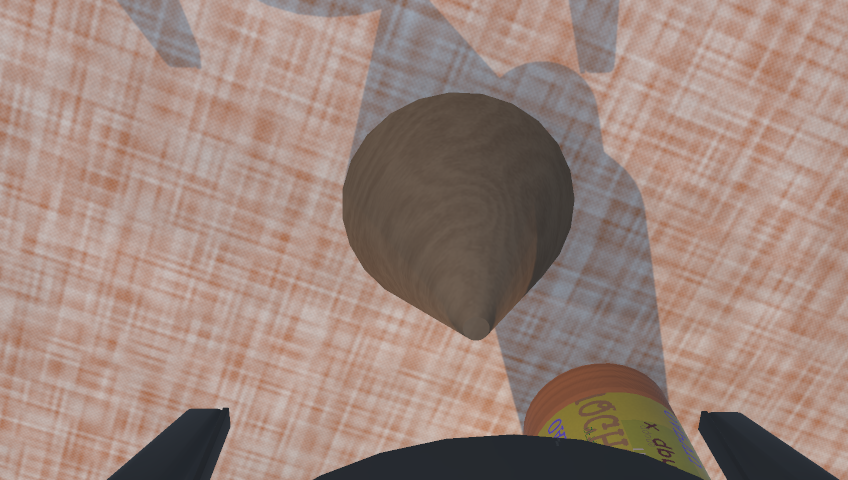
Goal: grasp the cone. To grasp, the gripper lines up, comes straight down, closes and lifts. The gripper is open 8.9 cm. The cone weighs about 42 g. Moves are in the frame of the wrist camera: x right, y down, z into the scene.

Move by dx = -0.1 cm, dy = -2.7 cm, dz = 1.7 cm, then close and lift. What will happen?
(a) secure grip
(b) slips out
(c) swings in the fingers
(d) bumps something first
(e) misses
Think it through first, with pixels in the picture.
Open fingertips: [243, 271] and [663, 275]
Their height above the table: 4.1 cm
Way in: clear.
The fingers overlap it by 2.4 cm from their tips.
Width at the pads: 2.5 cm
Once gripped, the pads press on it about 25° from head-on.
Weight: about 42 g
Center of mass: [461, 233], 0.1 cm horizontally from the middle of where it's gripped
The pads can hold that.
Answer: a
